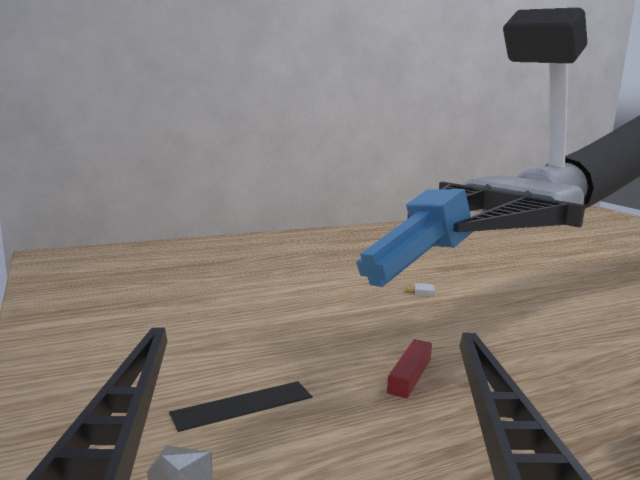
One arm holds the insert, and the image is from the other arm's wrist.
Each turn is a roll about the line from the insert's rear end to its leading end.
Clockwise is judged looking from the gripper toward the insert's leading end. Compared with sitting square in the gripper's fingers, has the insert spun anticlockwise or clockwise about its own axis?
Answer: clockwise

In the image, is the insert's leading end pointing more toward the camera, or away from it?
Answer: toward

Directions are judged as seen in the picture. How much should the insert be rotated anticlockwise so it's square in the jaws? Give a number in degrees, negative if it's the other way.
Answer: -10
